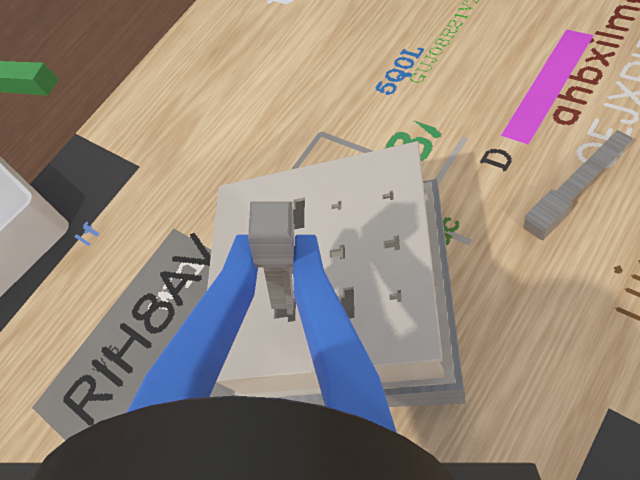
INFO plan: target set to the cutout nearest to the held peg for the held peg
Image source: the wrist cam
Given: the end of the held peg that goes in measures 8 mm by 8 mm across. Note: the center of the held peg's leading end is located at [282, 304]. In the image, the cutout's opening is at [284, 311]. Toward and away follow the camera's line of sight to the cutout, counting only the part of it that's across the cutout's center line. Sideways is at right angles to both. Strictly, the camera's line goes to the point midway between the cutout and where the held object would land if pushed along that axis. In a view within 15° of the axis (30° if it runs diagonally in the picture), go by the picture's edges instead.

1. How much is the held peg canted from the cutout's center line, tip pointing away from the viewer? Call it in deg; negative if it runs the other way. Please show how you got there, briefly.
Tip at [282, 304]
50 mm back along its center line: [274, 244]
If it were straight, that would be at [214, 243]
The difference has a component of 37.5 px toward the viewer
At about 2.67 px/mm, that's 37.5 / 2.67 = 14.0 mm
Its back end leans asin(14.0 / 50) = 16° that way, so its tip points away from the viewer
Answer: 16
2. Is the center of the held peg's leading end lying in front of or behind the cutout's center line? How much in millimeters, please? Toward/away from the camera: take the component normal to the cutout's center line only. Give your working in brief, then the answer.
Tip at [282, 304], cutout at [284, 311]
Gap along the axis ≈ 10.3 mm
Pushed straight in, it lands at [293, 313]
Its miss has a component of 8.0 px toward the viewer
Scale that way ≈ 2.21 px/mm
Offset = 8.0 / 2.21 = 3.6 mm
Answer: 3.6 mm in front
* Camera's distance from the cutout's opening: 21.0 cm
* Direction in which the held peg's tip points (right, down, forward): [0.00, 0.45, 0.89]
